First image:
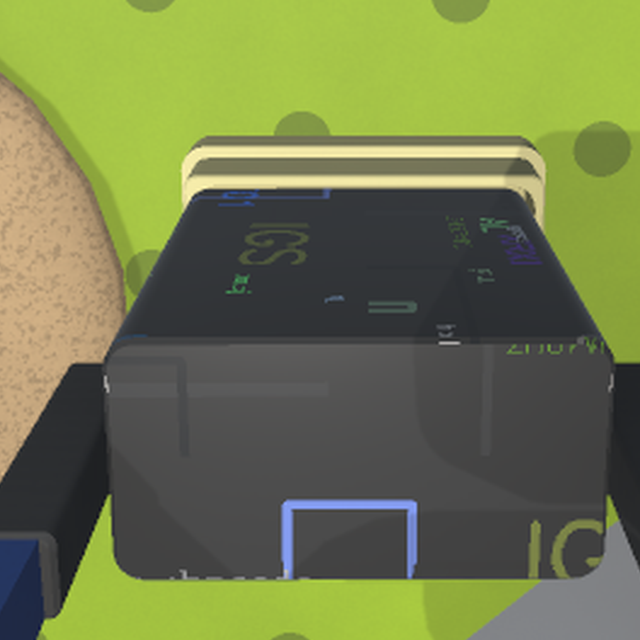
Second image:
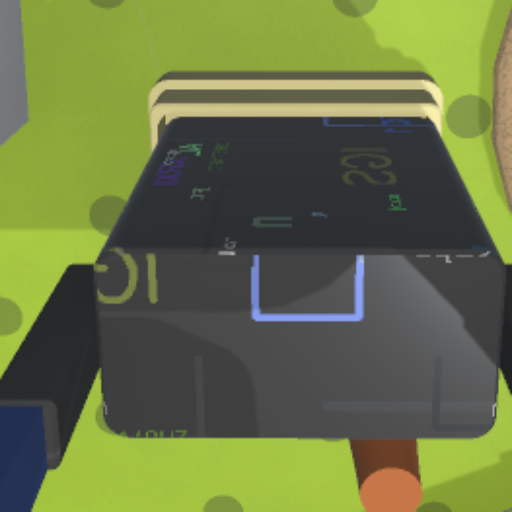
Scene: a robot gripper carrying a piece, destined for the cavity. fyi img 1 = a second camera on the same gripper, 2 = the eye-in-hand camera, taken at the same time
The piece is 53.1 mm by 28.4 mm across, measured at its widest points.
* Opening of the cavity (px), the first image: [364, 273]
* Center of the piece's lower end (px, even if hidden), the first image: [357, 272]
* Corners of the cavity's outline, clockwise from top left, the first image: [191, 185], [536, 185], [529, 357], [198, 357]
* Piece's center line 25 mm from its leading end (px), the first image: [357, 340]
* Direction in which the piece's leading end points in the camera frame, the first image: [-0.01, -0.21, 0.98]
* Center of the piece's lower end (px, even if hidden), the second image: [301, 184]
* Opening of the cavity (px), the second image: [295, 182]
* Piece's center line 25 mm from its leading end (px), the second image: [300, 242]
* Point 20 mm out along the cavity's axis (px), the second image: [294, 225]
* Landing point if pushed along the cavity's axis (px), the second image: [301, 183]
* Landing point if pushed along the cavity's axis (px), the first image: [357, 271]

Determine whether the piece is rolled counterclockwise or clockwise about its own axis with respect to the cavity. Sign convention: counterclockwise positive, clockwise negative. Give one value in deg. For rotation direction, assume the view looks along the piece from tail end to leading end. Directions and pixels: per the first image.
0

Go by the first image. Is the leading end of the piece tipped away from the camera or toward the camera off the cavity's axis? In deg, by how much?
Away, 1 deg

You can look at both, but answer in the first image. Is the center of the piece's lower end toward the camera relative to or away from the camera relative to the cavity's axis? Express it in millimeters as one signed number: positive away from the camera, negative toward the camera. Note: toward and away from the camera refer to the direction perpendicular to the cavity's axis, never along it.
-0.3

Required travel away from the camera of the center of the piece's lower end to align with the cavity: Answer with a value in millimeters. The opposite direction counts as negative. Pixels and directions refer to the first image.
0.3

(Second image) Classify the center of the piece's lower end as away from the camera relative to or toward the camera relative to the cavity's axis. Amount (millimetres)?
Away, 0.2 mm

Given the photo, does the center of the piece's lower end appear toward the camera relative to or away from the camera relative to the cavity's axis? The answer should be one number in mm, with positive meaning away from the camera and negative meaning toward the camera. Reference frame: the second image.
0.2
